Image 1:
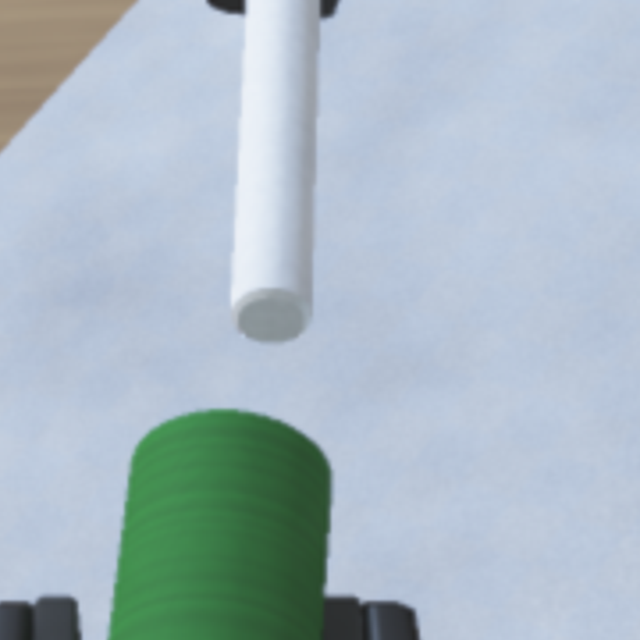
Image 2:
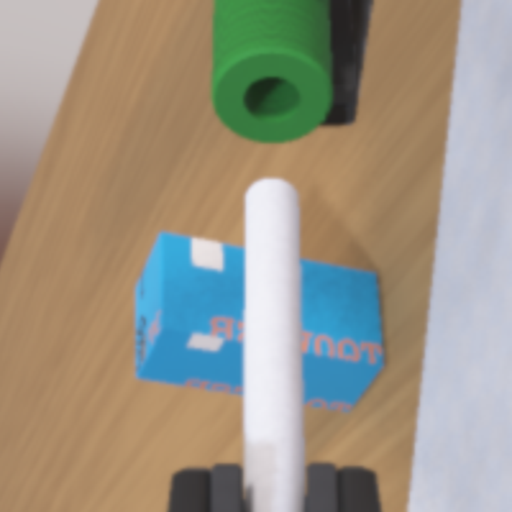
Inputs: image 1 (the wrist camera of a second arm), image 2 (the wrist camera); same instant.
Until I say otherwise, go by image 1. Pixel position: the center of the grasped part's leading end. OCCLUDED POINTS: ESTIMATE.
[271, 321]
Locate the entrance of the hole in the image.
[231, 470]
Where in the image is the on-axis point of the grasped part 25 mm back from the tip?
[282, 40]
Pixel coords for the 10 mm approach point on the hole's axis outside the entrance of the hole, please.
[244, 341]
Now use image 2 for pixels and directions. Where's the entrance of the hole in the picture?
[272, 99]
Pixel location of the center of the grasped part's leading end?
[272, 196]
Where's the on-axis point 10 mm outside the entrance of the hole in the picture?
[272, 171]
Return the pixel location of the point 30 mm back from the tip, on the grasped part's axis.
[274, 441]
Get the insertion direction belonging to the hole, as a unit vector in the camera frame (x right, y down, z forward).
[-0.02, -0.86, 0.52]
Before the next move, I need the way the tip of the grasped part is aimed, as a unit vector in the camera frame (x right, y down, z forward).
[-0.02, -0.84, 0.55]
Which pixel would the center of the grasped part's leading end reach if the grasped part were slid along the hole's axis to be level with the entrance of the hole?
[271, 111]
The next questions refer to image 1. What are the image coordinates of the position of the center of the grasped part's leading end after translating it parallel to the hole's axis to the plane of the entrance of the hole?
[257, 471]
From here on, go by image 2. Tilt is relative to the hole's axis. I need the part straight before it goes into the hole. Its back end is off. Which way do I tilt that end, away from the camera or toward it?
Away from the camera.
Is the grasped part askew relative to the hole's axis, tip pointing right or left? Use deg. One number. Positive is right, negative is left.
0
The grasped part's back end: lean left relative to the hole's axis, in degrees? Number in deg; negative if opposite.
0
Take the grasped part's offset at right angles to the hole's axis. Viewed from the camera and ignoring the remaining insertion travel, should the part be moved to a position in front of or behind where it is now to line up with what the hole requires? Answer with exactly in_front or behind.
in_front
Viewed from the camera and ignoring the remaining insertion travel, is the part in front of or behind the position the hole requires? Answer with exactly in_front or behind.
behind
